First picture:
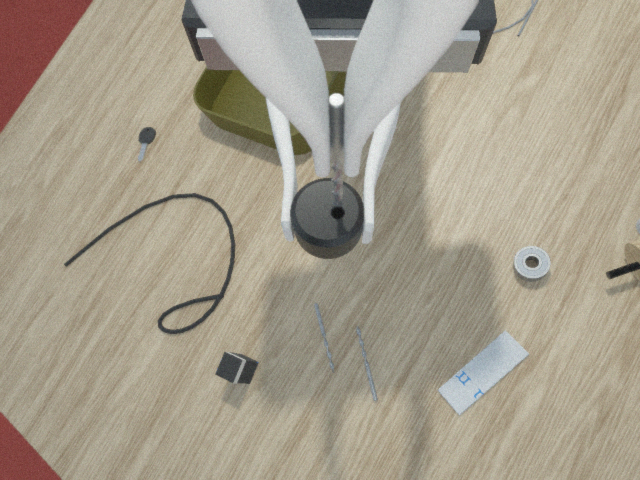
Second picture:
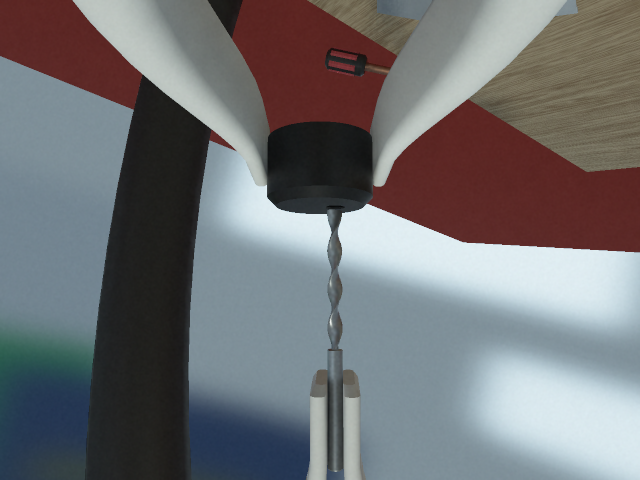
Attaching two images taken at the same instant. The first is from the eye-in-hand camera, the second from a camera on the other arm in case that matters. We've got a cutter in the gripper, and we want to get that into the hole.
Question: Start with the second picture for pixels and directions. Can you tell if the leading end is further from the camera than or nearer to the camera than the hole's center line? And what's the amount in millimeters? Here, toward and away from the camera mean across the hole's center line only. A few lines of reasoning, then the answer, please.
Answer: The second picture: leading end at (334, 210), hole at (334, 207)
The first picture: leading end at (337, 204), hole at (337, 212)
Let g be the gap along the axis, d the offset away from the second picture's camera, and s the offset to the right in the second picture
s ≈ -0.1 mm
In the second picture it looks 0.7 mm out along the axis: 0.98 g + 0.19 d = 0.7
In the first picture it looks 2.9 mm out along the axis: 0.36 g - 0.93 d - 0.01 s = 2.9
Solving: g = 1.2 mm, d = -2.6 mm
So: 2.6 mm nearer
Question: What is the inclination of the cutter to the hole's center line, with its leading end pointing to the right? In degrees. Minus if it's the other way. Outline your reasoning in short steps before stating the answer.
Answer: Leading end at (334, 210)
50 mm back along its center line: (335, 420)
If it were straight, that would be at (335, 420)
The difference has a component of 0.0 px to the left
At about 4.26 px/mm, that's 0.0 / 4.26 = 0.0 mm
Its rear end leans asin(0.0 / 50) = 0° that way
So: 0
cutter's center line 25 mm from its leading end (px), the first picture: (337, 171)
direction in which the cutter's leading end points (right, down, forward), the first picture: [0.04, 0.31, 0.95]
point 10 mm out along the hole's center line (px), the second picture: (335, 246)
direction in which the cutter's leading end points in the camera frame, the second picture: [0.00, -0.99, 0.12]
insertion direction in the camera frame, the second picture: [0.00, -0.99, 0.12]
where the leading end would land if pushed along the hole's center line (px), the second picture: (334, 205)
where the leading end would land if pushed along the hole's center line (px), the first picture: (337, 205)
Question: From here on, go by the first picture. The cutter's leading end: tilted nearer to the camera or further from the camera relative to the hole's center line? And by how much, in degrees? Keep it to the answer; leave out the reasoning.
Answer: 0 deg
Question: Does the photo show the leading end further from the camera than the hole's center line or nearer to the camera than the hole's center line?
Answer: further
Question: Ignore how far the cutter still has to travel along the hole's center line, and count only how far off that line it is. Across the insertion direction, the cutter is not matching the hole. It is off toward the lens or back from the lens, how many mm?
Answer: Back from the lens, 2.6 mm.
